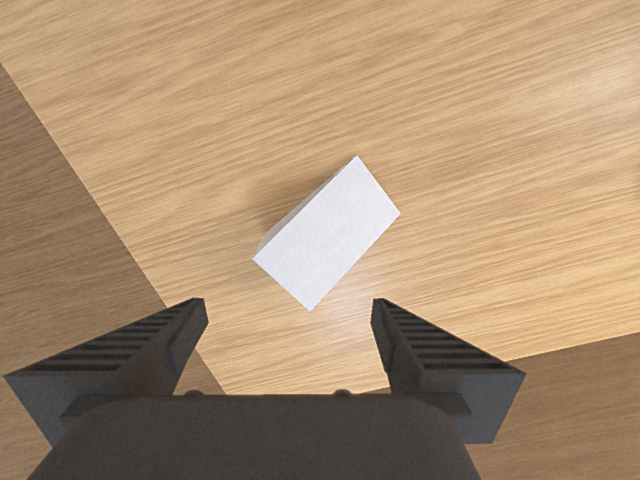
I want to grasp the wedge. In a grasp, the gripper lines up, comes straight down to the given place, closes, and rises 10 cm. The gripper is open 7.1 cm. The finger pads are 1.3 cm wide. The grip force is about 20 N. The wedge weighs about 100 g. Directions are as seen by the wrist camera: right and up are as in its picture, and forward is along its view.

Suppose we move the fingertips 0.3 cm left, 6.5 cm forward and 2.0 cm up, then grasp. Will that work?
No.
